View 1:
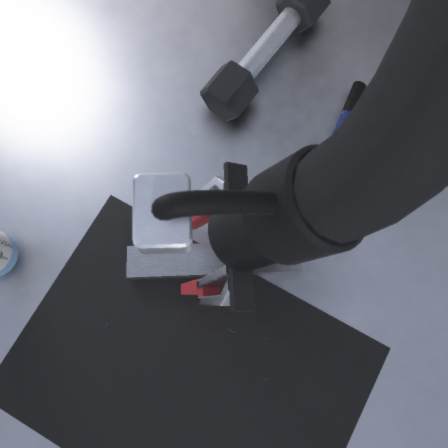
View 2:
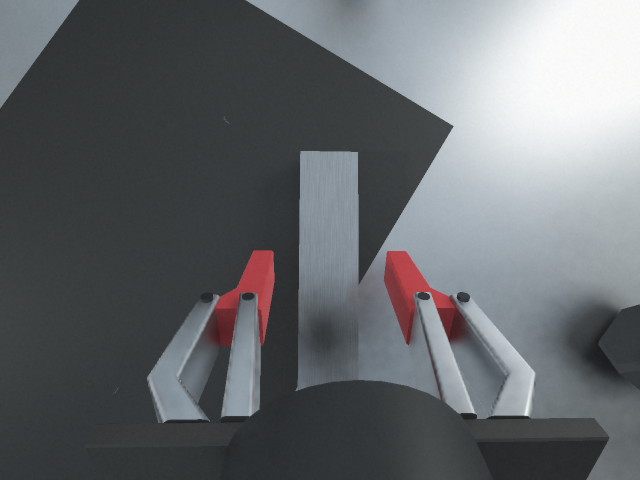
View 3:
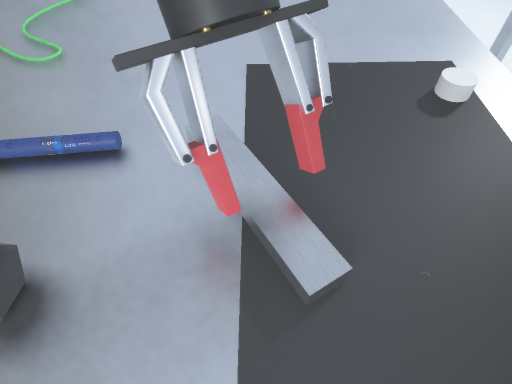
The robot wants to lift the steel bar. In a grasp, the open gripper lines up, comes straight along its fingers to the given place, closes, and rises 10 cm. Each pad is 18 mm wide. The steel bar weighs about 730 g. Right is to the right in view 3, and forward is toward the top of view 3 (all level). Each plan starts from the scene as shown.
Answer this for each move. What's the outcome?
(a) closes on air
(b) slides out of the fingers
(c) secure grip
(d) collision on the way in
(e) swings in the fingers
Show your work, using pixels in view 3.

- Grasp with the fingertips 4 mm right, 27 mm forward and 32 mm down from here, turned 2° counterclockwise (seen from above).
Open fingertips: (247, 202) and (303, 172)
Their height above the table: 5 mm
Way in: a finger hits the steel bar at (227, 183).
Answer: d

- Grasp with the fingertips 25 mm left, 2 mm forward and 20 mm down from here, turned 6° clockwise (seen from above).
Open fingertips: (200, 219) and (271, 191)
Their height above the table: 16 mm
Way in: a finger hits the steel bar at (275, 180).
Answer: d

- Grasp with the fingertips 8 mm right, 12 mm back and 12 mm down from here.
Open fingertips: (249, 232) and (317, 195)
Their height above the table: 24 mm
Way in: clear.
Between the pads: nothing. They close 4 mm short of it.
Answer: a
